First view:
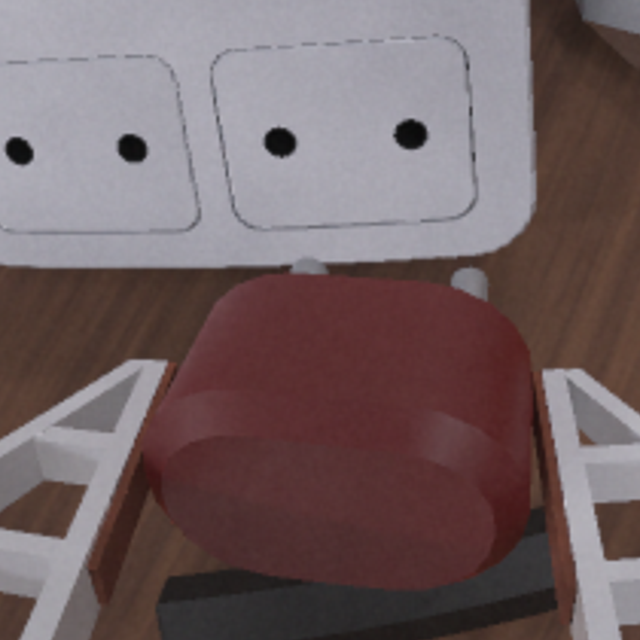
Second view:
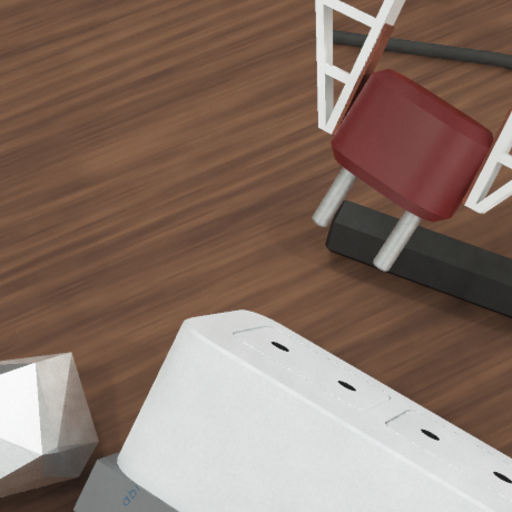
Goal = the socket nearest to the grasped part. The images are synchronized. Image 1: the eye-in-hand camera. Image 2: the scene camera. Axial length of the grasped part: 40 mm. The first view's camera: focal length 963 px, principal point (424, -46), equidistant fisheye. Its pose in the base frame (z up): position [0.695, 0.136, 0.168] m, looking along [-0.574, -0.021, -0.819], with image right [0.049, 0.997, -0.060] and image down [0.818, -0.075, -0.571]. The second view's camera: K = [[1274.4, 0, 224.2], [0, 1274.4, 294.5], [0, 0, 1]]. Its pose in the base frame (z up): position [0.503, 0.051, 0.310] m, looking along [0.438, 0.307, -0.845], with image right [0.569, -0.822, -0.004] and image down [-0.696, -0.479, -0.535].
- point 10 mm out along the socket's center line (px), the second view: (331, 329)
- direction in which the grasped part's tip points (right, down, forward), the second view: [-0.50, 0.82, 0.28]

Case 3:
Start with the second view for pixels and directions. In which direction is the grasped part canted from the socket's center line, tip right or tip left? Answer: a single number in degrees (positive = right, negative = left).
-5

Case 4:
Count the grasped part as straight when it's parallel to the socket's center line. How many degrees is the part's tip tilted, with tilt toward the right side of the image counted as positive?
-5°

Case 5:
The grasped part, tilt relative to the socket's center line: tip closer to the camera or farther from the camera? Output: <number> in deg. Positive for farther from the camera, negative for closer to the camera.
3

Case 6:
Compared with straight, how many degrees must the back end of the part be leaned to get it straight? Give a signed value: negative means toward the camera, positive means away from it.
+3°
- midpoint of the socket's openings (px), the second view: (313, 365)
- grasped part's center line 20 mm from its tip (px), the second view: (393, 174)
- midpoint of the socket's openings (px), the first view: (345, 139)
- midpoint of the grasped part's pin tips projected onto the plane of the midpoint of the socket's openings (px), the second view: (295, 349)
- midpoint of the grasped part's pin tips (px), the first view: (389, 276)
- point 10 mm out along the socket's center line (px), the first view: (339, 170)
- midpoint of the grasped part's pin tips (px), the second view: (348, 245)
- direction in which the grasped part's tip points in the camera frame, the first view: [0.11, -0.22, 0.97]

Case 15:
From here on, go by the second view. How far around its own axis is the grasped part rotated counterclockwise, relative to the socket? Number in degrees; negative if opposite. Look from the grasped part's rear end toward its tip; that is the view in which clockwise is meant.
-4
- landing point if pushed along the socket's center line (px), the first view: (396, 166)

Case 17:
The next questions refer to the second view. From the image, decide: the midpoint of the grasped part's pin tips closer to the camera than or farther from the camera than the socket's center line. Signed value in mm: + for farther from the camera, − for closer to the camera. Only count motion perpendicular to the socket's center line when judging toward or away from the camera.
6

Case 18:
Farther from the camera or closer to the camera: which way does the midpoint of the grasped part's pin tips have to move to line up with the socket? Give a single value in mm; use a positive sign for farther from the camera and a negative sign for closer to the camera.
-6

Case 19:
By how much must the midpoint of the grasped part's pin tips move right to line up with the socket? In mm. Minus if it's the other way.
6
